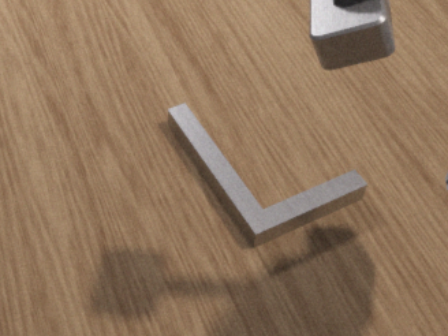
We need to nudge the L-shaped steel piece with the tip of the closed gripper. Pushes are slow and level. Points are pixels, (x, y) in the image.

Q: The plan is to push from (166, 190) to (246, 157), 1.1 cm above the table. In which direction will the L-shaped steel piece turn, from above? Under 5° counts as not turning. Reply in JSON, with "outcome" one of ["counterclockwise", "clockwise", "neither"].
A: {"outcome": "clockwise"}
